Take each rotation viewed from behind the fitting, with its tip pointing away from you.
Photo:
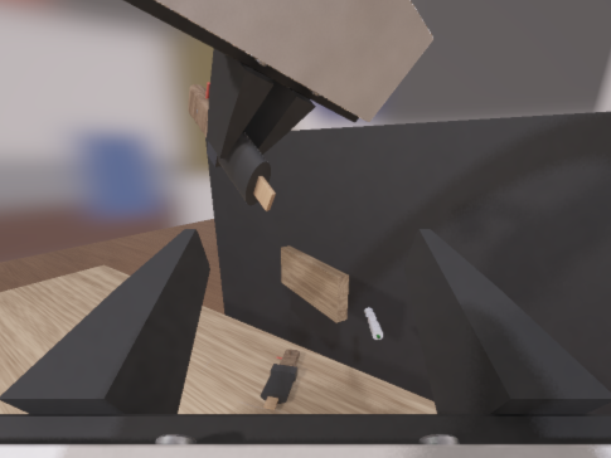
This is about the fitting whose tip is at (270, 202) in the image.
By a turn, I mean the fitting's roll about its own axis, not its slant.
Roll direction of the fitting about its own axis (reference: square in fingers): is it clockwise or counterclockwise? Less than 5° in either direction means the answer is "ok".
Clockwise
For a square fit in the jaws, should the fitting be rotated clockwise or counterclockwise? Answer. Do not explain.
Counterclockwise
